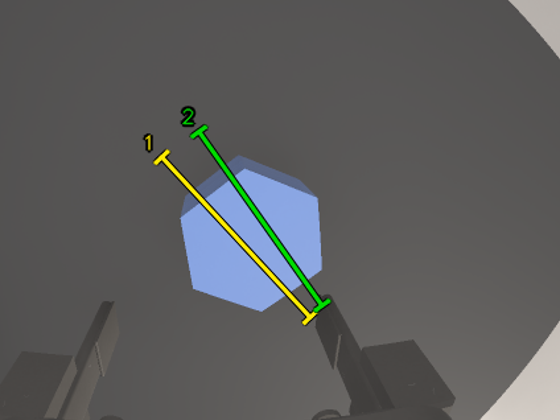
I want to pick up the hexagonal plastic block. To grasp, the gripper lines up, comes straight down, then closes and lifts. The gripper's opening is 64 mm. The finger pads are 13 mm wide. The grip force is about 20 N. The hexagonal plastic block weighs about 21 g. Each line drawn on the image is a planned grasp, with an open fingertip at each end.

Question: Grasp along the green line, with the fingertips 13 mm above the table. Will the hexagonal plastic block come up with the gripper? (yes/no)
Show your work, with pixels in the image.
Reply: Open fingertips: (198, 131) and (322, 305)
Way in: clear.
The fingers overlap it by 8 mm from their tips.
Width at the pads: 34 mm
Once gripped, the pads press on it head-on.
Weight: about 21 g
Center of mass: (250, 231), 5 mm horizontally from the middle of where it's gripped
The pads can hold that.
Answer: yes
